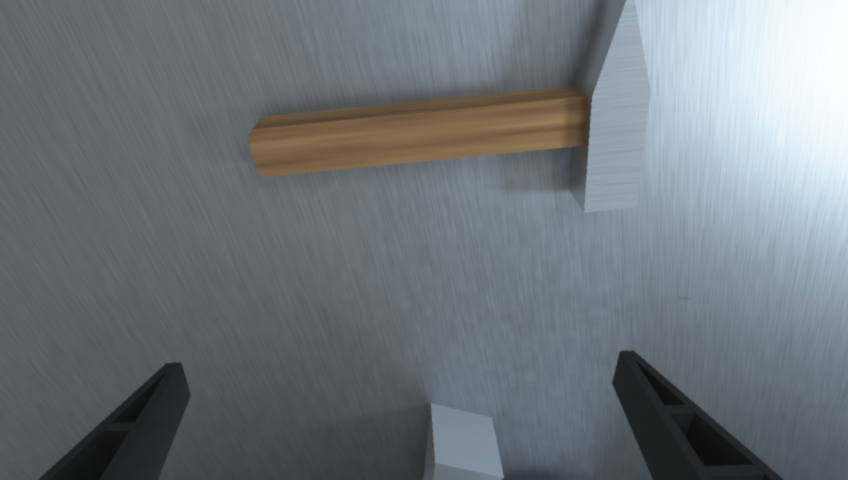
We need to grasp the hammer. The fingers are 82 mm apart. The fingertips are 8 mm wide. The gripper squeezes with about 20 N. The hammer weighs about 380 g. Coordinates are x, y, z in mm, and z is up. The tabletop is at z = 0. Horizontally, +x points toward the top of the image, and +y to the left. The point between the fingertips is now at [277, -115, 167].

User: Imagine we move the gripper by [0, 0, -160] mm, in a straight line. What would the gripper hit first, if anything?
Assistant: The hammer

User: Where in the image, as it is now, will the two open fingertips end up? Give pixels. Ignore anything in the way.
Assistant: [309, 123] and [490, 121]

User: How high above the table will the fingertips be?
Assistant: 6 mm
